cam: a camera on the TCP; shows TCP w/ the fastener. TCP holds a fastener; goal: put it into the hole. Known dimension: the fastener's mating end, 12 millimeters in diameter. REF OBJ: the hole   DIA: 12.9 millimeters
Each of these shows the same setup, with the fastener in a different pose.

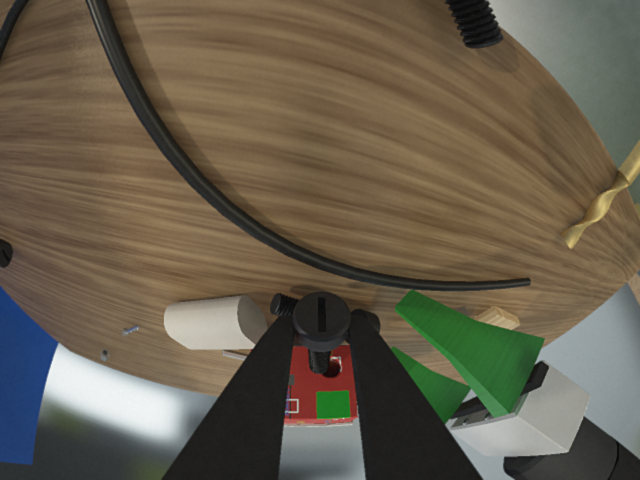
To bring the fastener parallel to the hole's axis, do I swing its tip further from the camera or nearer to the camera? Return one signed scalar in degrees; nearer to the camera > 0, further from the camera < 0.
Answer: -1
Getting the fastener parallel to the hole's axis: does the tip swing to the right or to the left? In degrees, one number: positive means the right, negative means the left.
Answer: 2
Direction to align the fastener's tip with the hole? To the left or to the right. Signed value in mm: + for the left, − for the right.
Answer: -7.3
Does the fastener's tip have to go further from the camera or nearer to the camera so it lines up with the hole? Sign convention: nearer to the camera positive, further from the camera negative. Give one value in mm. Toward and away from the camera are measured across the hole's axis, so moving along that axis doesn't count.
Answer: -0.6
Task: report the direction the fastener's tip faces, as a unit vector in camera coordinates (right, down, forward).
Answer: [-0.02, 0.71, 0.70]

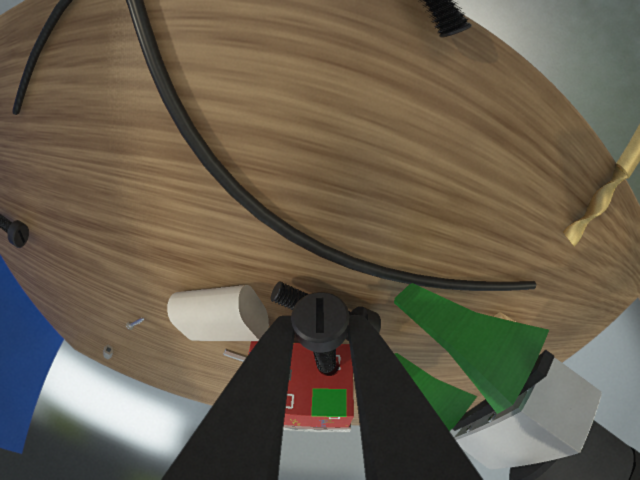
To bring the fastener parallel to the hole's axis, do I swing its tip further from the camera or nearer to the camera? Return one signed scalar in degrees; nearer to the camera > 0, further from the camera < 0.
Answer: 6
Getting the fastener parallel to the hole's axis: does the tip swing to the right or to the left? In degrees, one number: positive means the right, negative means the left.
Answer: -2
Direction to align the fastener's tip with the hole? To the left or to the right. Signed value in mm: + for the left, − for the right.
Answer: -1.8
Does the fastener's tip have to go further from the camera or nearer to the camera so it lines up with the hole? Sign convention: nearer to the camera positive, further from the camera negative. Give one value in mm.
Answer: 0.0
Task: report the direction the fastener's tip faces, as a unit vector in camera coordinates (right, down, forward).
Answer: [0.06, 0.70, 0.71]

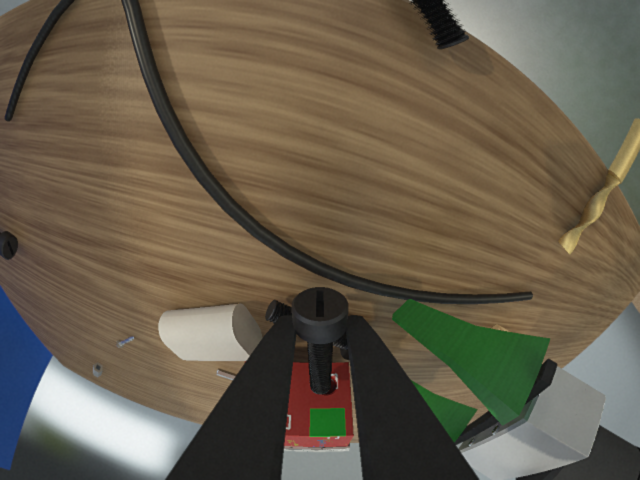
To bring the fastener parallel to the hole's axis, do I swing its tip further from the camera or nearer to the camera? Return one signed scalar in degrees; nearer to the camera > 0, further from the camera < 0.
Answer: -8
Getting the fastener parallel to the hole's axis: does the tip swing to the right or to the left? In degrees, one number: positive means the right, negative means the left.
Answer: 0
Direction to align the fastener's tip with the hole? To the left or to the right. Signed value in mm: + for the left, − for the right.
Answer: -3.4
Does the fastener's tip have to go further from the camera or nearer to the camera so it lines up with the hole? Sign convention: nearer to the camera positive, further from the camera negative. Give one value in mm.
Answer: -3.8
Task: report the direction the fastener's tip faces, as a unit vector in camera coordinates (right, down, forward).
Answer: [0.00, 0.88, 0.47]

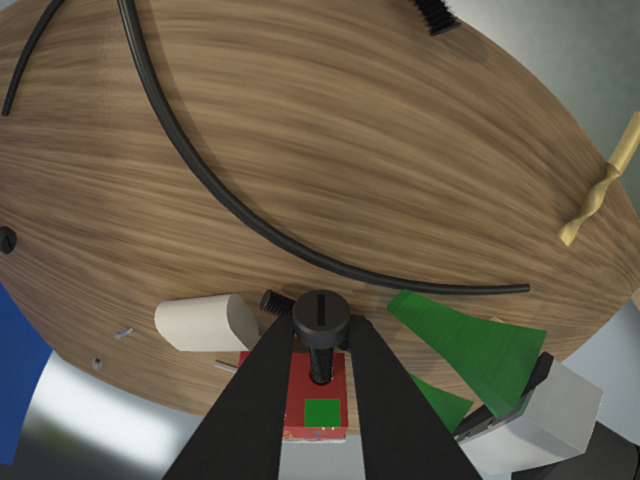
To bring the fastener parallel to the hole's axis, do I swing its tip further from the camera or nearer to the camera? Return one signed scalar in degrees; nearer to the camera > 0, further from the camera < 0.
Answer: 0
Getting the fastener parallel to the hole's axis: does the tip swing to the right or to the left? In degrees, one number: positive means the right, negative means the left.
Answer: 0
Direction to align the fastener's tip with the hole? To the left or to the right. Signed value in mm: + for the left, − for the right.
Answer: 0.0
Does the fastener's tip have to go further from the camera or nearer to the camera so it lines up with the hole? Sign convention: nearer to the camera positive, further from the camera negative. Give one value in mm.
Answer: 0.0
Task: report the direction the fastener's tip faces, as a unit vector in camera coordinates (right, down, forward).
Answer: [0.01, 0.79, 0.61]
